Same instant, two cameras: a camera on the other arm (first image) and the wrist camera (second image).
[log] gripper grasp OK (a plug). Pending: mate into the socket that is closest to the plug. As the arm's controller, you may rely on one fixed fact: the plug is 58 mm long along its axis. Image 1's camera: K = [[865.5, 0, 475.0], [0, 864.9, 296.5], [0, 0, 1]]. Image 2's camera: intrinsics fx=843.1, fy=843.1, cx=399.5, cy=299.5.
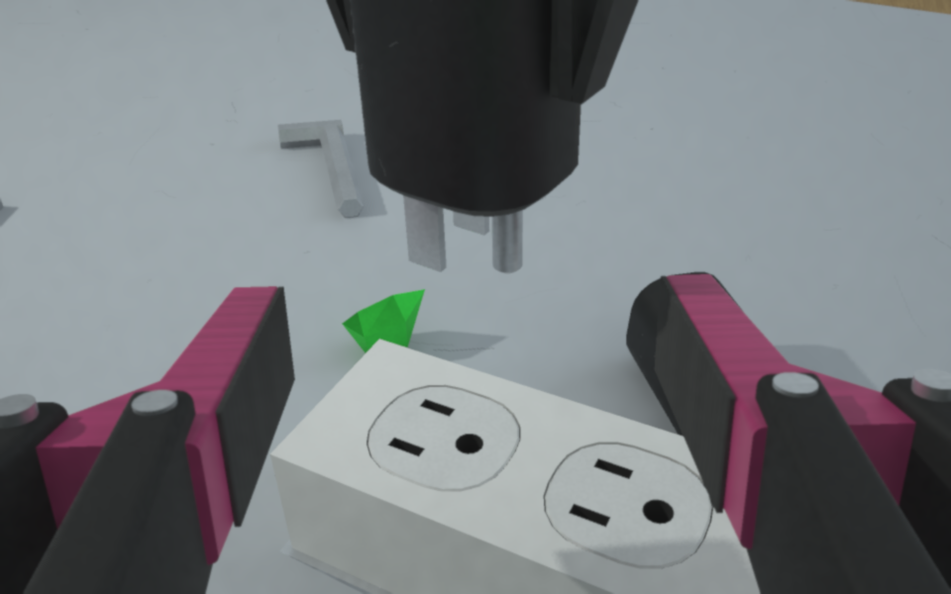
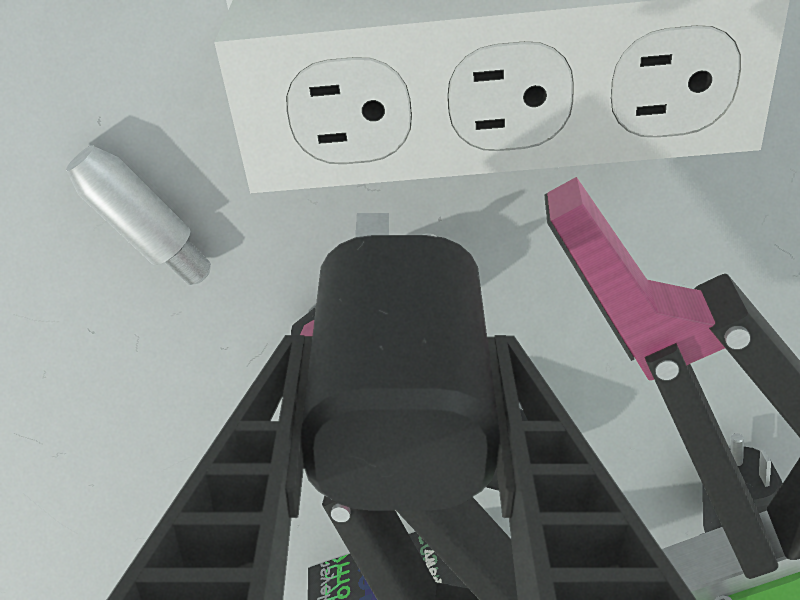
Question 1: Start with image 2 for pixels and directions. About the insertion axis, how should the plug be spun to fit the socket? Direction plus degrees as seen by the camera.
CCW 6°

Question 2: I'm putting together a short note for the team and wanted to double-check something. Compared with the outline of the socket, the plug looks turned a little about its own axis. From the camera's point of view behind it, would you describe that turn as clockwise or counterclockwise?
Clockwise

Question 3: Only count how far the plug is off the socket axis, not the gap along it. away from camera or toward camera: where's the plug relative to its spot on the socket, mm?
away from camera, 3.2 mm

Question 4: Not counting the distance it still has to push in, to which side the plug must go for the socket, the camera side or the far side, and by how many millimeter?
To the camera side, 3.2 mm.

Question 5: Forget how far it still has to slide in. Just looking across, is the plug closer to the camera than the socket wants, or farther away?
farther away

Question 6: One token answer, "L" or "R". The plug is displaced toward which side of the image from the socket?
R

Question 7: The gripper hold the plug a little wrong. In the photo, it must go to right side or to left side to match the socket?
Left side

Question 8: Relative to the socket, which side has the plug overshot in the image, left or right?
Right
